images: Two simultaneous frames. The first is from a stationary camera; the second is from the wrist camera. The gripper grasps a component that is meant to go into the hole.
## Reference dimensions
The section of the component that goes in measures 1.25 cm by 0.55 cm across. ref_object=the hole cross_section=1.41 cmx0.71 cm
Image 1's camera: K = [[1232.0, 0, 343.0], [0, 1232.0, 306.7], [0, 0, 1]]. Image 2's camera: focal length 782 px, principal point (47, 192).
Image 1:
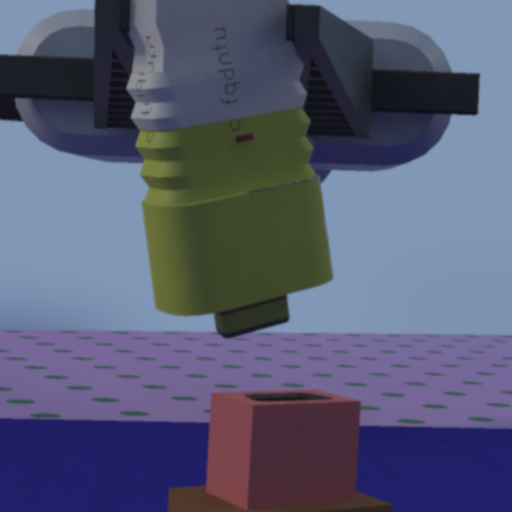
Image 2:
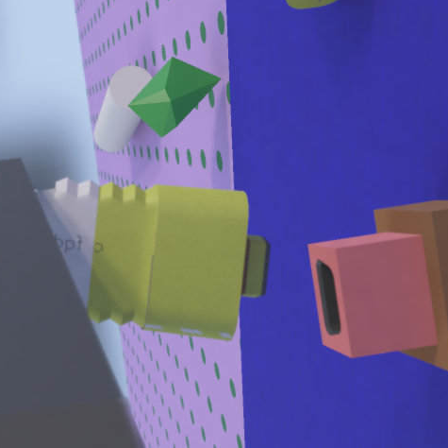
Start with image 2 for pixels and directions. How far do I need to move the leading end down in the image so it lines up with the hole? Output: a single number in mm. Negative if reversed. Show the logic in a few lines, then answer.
Leading end at (264, 268), hole at (328, 298)
Gap along the axis ≈ 11.7 mm
Pushed straight in, it lands at (322, 259)
Its miss has a component of 39.8 px up in the image
Scale that way ≈ 5.12 px/mm
Offset = 39.8 / 5.12 = 7.8 mm
So: 7.8

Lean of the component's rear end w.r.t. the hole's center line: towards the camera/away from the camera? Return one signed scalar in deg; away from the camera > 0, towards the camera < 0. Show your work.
If it were straight, the component would be seen about 73° from end-on
It's seen about 75° from end-on
Its rear end leans 75 - 73 = 2° away from the camera, so its leading end points towards the camera
So: 2

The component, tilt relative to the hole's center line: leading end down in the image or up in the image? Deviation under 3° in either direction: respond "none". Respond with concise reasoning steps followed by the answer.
Leading end at (264, 268)
30 mm back along its center line: (114, 252)
If it were straight, that would be at (116, 291)
The difference has a component of 38.6 px up in the image
At about 5.09 px/mm, that's 38.6 / 5.09 = 7.6 mm
Its rear end leans asin(7.6 / 30) = 15° that way, so its leading end points down in the image
So: down

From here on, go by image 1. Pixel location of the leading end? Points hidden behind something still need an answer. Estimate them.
(250, 327)

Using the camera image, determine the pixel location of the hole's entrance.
(286, 396)

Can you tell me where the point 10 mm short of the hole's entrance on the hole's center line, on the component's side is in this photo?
(289, 337)

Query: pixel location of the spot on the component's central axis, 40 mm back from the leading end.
(217, 81)

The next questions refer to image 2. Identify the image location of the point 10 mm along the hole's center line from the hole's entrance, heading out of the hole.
(279, 306)

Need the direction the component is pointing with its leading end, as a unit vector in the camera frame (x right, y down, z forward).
[0.99, 0.10, -0.02]

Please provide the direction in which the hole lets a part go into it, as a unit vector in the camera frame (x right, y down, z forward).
[0.99, -0.15, 0.04]

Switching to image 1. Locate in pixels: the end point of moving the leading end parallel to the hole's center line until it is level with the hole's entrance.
(246, 398)

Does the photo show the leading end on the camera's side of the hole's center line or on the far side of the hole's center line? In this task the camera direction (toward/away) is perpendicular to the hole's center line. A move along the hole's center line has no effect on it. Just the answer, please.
camera's side
